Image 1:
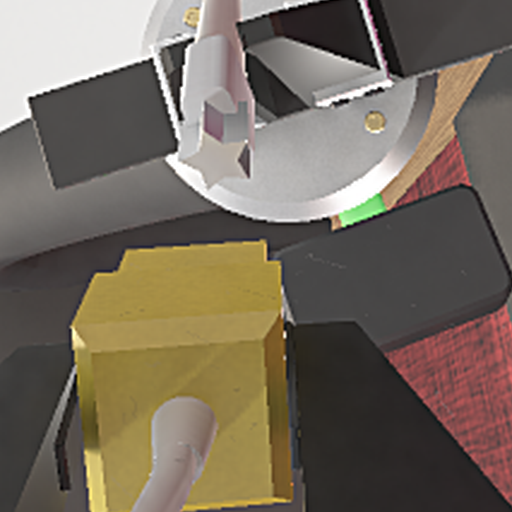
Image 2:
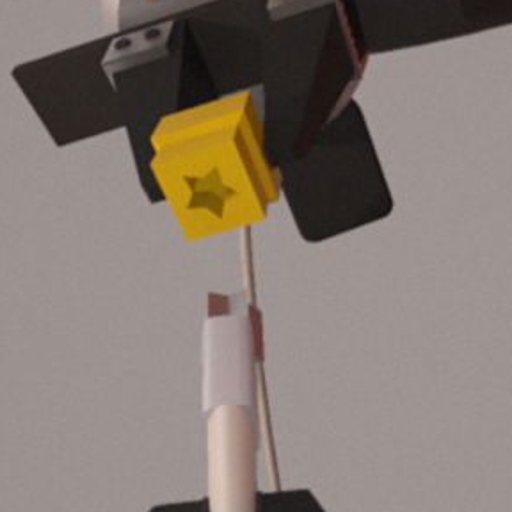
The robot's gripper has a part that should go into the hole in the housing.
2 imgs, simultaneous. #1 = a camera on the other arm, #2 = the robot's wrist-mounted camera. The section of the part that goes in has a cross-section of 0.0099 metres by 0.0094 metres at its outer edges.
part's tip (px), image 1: [216, 161]
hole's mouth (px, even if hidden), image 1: [201, 312]
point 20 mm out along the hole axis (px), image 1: [211, 249]
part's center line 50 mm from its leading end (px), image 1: [223, 7]
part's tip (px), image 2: [230, 306]
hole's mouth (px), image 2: [209, 193]
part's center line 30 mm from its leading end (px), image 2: [233, 473]
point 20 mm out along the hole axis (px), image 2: [192, 246]
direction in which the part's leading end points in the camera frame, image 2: [-0.13, -0.77, 0.63]
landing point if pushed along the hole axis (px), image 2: [242, 246]
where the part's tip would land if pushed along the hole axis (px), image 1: [207, 209]

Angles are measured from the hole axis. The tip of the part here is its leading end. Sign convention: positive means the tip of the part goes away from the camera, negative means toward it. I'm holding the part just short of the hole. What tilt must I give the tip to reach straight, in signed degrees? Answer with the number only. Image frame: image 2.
15

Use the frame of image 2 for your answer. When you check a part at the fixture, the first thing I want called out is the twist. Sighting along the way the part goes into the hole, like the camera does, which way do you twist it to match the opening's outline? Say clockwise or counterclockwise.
counterclockwise

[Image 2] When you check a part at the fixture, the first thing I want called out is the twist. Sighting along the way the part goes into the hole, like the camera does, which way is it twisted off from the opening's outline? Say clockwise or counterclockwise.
clockwise

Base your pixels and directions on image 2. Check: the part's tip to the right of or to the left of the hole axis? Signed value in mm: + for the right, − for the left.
8.0

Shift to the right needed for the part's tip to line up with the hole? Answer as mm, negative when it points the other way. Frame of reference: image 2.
-8.0

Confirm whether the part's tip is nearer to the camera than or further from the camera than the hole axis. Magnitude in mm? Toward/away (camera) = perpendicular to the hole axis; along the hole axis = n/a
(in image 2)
further, 8.9 mm

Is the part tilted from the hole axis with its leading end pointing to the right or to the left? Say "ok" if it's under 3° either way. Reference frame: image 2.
left

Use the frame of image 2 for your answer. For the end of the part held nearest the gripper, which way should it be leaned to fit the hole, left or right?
left
